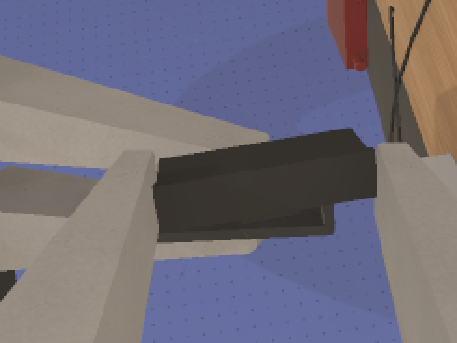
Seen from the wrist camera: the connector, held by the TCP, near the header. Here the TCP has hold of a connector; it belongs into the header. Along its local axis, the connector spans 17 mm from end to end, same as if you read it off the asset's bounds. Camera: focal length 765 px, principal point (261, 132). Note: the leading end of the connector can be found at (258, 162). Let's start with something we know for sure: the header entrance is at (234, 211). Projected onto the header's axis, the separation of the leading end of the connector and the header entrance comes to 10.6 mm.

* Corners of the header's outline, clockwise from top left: (143, 197), (322, 189), (323, 225), (147, 234)
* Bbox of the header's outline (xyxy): [143, 189, 323, 234]
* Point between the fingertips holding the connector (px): (265, 179)
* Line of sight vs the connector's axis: 18°
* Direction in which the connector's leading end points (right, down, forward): [-0.10, -0.26, 0.96]
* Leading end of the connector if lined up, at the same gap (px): (232, 233)
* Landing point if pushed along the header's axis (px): (258, 144)

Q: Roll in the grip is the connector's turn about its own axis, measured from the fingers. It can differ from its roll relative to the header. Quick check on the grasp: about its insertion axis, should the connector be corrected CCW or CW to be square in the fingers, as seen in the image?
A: CW

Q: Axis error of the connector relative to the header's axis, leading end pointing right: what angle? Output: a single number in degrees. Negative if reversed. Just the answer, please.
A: -5

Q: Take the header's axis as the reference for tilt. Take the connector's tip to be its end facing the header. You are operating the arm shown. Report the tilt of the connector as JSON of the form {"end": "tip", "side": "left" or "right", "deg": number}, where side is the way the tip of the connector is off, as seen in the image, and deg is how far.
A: {"end": "tip", "side": "left", "deg": 5}

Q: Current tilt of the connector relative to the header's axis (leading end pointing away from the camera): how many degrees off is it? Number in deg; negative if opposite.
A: 4

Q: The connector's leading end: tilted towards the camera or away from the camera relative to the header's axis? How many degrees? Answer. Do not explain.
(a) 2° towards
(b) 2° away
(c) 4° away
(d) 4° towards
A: c

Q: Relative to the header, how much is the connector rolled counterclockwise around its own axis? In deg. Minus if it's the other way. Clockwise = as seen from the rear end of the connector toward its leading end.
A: 5

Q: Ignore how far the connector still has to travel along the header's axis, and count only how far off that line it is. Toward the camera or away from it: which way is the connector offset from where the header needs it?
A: Toward

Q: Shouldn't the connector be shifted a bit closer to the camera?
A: No
